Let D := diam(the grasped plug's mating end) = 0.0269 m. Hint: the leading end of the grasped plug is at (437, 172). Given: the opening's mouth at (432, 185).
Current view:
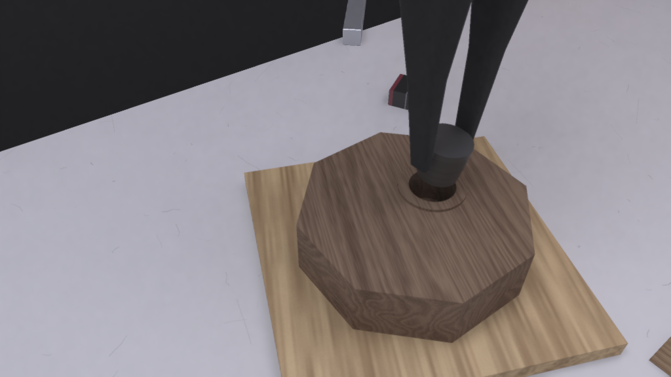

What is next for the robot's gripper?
Tilt the grasped plug's top 5.8 deg to the left, pivoting on its bottom. Move the grasped plug 2 mm to the left and 1 mm further from the camera. Then guide it straight in.
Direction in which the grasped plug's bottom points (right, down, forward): [-0.10, 0.70, 0.71]
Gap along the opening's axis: 11 mm
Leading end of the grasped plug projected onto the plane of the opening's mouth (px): (434, 186)
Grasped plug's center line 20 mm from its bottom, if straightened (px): (442, 144)
